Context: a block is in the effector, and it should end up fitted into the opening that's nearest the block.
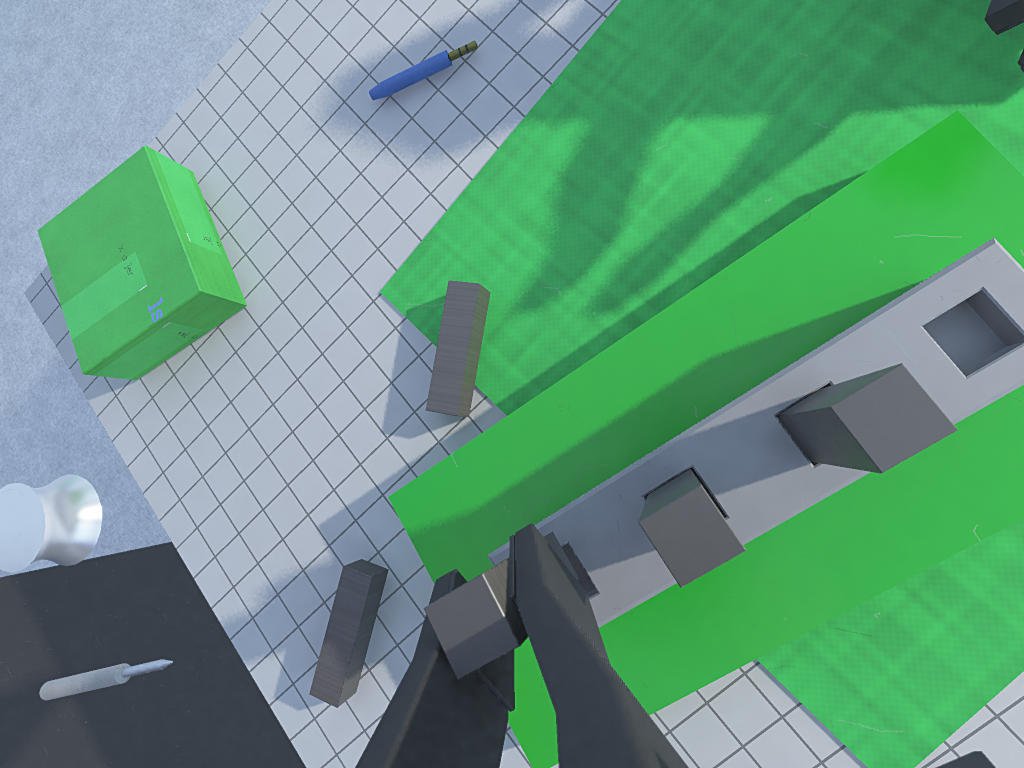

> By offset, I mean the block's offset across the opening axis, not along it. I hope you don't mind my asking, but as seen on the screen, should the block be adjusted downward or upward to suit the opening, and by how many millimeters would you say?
Downward, 4.8 mm

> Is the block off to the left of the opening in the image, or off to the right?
It's off to the left.

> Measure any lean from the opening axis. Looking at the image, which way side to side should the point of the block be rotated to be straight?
Left

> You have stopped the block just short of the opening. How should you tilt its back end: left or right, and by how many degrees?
Right, 2°
